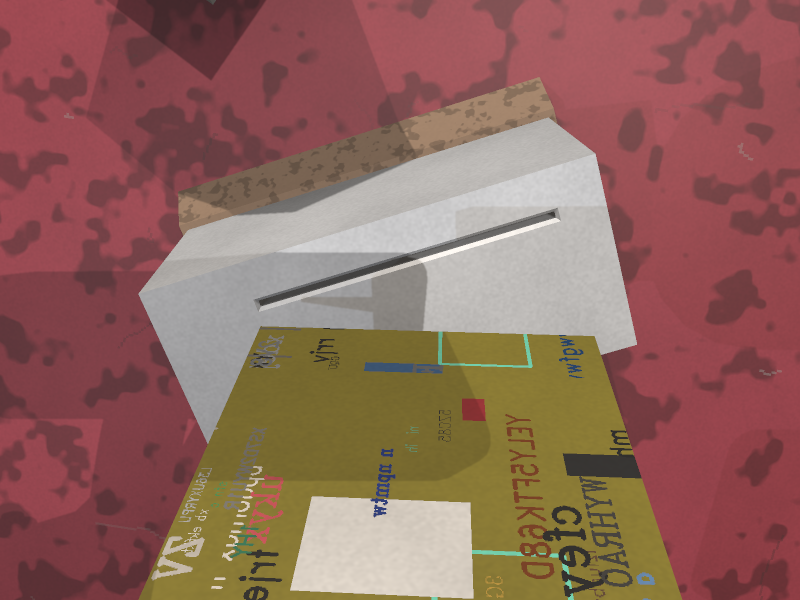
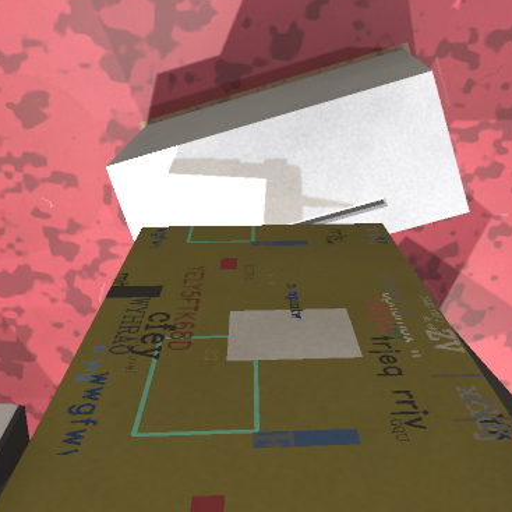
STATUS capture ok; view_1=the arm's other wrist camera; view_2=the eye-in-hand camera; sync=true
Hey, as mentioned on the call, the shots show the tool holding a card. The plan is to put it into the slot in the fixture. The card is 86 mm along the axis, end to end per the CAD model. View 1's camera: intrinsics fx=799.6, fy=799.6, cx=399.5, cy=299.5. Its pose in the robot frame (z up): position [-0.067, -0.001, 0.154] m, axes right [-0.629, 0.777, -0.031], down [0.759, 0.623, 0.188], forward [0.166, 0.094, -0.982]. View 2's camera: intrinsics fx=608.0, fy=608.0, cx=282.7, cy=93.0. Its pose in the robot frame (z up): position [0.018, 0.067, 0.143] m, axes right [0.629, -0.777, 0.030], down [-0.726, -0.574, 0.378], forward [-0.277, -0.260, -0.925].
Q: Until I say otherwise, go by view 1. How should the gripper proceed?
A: Tilt the card's tail end 5.3° to the right and 4.5° toward the viewer, pivoting on its tip. Roll it 17.4° anticlockwise, as seen from its tail end. Shift the card 2.0 mm to the left and 7.9 mm toward the viewer. Then push it straight in.
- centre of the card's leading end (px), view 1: [425, 332]
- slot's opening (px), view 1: [405, 260]
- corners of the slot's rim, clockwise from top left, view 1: [263, 300], [548, 214], [550, 220], [266, 306]
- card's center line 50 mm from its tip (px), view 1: [413, 559]
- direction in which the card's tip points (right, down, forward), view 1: [0.06, -0.45, 0.89]
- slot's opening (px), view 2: [278, 231]
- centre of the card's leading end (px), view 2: [263, 226]
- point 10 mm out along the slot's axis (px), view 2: [277, 249]
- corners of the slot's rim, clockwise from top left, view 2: [180, 256], [379, 201], [380, 205], [181, 260]
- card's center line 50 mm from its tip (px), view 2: [271, 342]
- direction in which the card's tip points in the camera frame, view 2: [-0.05, -0.12, 0.99]
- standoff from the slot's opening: 14.1 mm
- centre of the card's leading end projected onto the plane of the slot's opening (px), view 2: [267, 202]
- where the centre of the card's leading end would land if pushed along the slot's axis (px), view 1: [421, 301]

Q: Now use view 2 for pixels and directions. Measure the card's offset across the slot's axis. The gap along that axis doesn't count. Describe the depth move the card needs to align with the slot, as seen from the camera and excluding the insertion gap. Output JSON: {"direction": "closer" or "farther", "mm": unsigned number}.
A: {"direction": "farther", "mm": 7.2}
